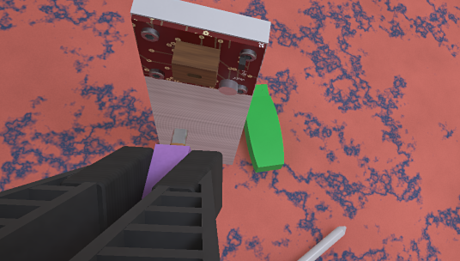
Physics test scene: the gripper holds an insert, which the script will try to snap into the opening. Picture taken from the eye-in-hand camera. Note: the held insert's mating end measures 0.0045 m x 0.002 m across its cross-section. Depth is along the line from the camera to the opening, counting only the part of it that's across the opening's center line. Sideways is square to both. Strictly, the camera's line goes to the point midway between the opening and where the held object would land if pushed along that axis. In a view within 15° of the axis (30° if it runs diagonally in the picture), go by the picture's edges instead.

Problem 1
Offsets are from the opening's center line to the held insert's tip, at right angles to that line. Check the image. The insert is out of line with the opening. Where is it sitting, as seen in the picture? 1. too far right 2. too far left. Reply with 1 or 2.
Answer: 2
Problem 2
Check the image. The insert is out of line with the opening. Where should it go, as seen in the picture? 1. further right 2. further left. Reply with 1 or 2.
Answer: 1
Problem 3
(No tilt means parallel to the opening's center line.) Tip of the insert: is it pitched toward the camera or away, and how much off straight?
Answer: Away, 9°
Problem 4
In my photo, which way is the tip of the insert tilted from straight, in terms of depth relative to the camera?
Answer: Away from the camera
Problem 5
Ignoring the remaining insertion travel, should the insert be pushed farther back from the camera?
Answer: Yes.
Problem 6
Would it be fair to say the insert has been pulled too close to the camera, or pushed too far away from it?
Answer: pulled
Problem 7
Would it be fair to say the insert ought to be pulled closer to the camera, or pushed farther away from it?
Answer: pushed
